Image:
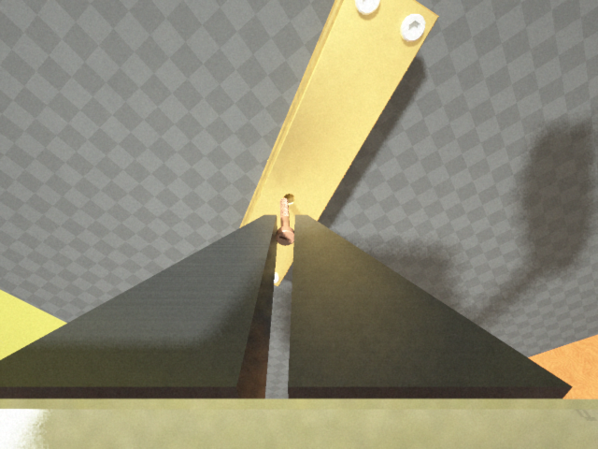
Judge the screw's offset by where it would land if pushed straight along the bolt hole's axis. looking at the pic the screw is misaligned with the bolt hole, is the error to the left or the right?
to the left
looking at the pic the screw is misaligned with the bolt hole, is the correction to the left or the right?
to the right
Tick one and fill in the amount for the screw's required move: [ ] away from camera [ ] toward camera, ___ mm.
Away from camera, 3.1 mm
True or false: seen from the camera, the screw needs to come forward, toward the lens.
False
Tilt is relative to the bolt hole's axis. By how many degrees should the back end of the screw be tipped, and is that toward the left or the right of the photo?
2°, toward the left.
